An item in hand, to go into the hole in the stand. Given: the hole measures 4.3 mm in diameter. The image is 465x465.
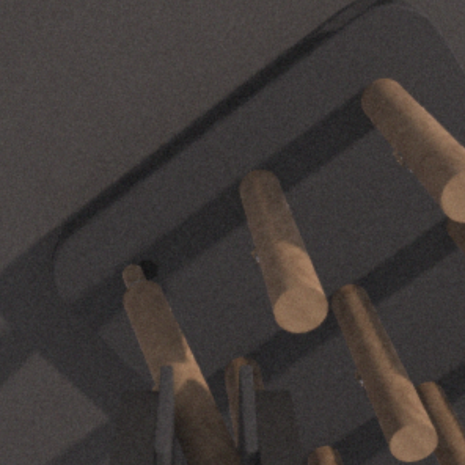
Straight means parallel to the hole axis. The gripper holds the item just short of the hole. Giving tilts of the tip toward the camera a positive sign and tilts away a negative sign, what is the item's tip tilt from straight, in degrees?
+6.4°
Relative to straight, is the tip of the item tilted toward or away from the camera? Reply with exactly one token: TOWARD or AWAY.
TOWARD
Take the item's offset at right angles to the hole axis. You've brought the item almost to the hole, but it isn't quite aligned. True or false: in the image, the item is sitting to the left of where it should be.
True
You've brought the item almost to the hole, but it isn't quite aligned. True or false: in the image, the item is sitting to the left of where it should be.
True
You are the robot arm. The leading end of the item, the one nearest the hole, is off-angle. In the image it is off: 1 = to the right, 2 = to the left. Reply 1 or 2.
2
